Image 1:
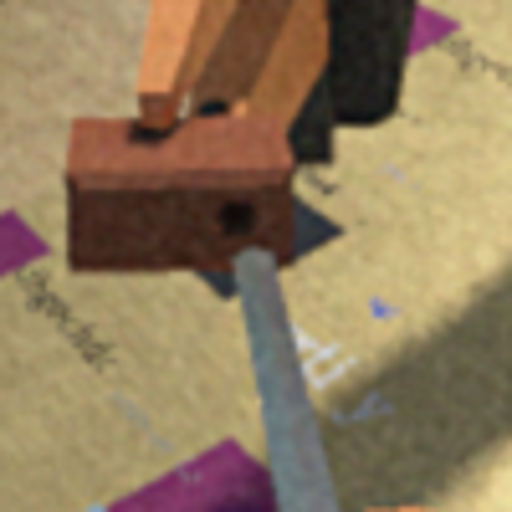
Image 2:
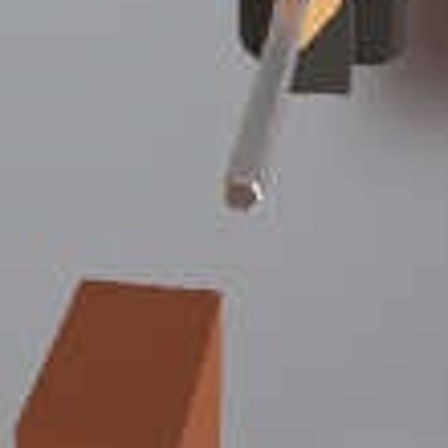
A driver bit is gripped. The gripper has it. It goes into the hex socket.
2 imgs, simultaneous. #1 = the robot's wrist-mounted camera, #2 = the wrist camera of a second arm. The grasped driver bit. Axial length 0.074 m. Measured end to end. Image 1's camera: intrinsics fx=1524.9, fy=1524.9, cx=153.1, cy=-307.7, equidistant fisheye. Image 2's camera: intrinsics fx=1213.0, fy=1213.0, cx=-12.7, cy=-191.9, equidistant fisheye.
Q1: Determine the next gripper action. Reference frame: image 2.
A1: Twist the driver bit 21° counterclockwise, as seen from its back end. Shift the driver bit 4.0 mm left and 1.3 mm away from the camera. Then slide it straight in.
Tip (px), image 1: x=254, y=266
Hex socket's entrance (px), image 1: x=237, y=220
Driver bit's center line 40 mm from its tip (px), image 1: x=294, y=444
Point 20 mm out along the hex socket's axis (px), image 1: x=248, y=284
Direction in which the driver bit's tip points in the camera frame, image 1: [-0.02, -0.01, 1.00]
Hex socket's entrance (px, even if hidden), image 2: x=163, y=330
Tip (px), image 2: x=241, y=196
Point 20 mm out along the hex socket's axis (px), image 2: x=198, y=219
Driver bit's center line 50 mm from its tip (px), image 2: x=290, y=10
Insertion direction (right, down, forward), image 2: [-0.32, 0.27, -0.91]
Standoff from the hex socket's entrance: 24.7 mm
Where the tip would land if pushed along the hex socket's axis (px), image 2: x=205, y=332
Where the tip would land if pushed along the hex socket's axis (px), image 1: x=240, y=188
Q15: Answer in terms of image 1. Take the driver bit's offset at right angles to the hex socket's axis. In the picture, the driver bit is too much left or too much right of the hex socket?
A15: Too much right
